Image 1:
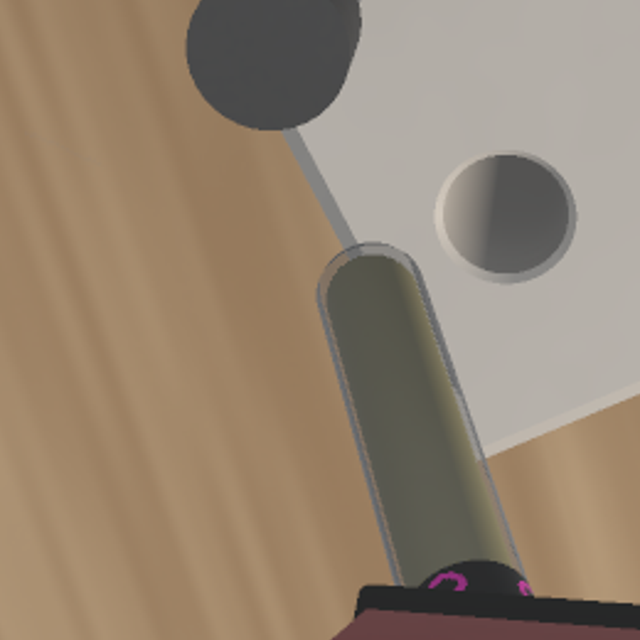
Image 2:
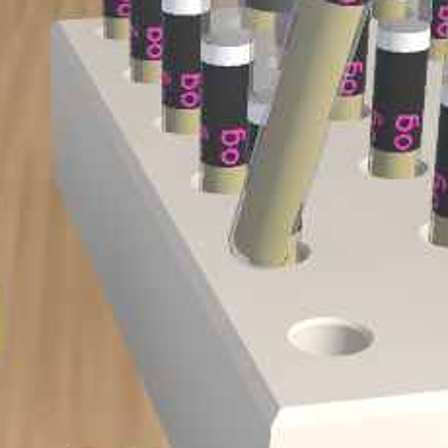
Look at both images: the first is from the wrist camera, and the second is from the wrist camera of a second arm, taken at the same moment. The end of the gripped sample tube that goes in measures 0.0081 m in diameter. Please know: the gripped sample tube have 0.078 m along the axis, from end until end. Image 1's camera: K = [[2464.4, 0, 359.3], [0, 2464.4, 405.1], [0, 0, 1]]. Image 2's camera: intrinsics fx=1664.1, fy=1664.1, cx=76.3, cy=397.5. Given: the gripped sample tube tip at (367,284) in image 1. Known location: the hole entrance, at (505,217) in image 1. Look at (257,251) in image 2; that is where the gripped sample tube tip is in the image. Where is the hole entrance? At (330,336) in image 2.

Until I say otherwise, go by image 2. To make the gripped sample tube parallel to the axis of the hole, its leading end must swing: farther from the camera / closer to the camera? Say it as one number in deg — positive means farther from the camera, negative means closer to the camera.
-13.8
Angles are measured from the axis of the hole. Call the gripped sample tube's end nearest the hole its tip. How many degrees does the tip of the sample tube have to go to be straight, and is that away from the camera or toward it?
13.8°, toward the camera
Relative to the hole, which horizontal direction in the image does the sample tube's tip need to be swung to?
Right
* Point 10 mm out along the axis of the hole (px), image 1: (500,261)
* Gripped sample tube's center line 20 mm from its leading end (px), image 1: (415,438)
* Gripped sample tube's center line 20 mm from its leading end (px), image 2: (296,122)
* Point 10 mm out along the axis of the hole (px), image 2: (334,266)
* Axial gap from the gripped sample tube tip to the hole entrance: 11.7 mm
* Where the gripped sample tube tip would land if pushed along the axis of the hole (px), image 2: (254,333)
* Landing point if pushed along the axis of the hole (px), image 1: (381,231)
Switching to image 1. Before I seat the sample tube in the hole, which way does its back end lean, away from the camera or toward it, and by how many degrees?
Away from the camera, by 9.0 degrees.
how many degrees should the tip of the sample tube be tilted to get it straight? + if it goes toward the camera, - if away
-9.0°
